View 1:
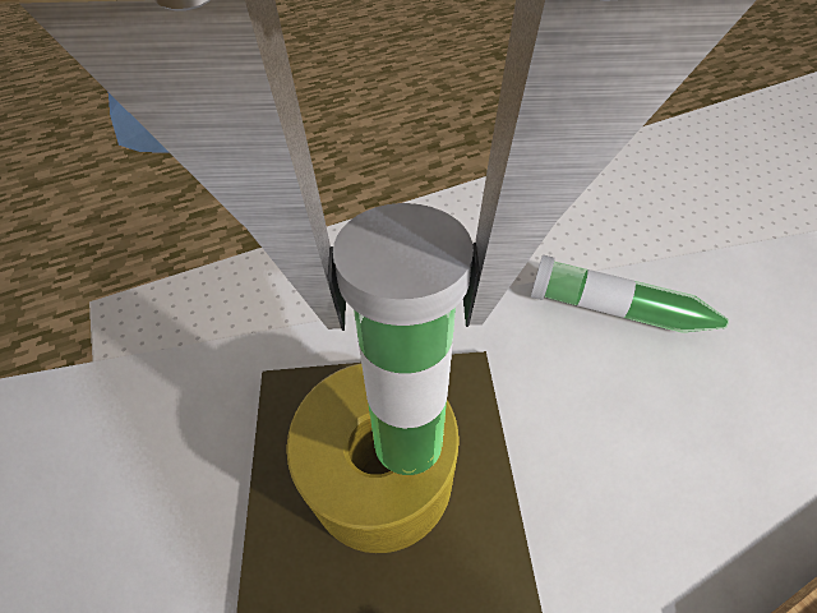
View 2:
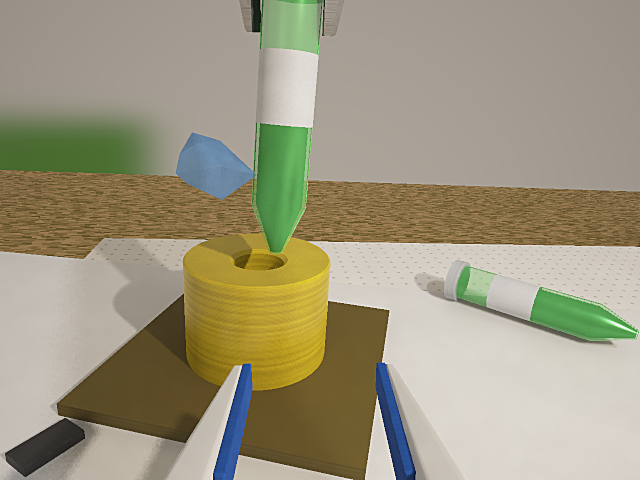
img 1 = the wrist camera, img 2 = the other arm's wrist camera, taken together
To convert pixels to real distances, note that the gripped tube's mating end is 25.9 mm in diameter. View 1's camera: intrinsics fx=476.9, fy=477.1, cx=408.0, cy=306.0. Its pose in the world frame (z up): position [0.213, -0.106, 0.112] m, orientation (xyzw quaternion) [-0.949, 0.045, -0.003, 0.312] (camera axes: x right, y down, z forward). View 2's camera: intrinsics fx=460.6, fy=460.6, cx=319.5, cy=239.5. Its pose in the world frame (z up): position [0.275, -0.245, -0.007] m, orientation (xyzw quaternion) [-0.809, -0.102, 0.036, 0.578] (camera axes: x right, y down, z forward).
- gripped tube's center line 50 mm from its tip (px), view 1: (407, 407)
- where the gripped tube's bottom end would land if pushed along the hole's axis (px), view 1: (409, 474)

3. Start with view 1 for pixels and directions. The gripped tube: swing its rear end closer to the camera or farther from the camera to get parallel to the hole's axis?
closer

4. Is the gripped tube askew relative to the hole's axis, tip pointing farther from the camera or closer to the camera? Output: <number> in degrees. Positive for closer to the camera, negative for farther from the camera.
4

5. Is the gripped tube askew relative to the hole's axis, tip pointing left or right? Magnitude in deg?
left, 1°

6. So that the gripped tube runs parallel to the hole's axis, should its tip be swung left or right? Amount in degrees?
right, 1°
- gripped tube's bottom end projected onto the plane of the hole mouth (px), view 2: (275, 273)
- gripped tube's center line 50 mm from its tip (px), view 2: (282, 149)

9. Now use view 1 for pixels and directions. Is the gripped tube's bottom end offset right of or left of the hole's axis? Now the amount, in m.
right, 0.0126 m

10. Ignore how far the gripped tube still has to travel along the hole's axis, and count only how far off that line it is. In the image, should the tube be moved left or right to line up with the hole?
Left
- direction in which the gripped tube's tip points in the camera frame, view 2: [-0.09, 0.96, 0.27]
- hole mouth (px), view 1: (376, 443)
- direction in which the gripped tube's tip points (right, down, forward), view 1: [0.01, 0.65, 0.76]
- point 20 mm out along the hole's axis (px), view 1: (373, 426)
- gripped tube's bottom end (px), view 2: (275, 252)

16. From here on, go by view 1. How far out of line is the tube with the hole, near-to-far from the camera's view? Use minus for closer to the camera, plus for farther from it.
-16.0 mm

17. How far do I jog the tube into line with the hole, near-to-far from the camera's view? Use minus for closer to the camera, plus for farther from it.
+16.0 mm
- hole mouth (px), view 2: (258, 259)
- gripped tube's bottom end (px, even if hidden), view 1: (409, 465)
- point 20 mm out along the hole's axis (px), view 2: (259, 223)
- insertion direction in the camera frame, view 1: [0.02, 0.59, 0.80]
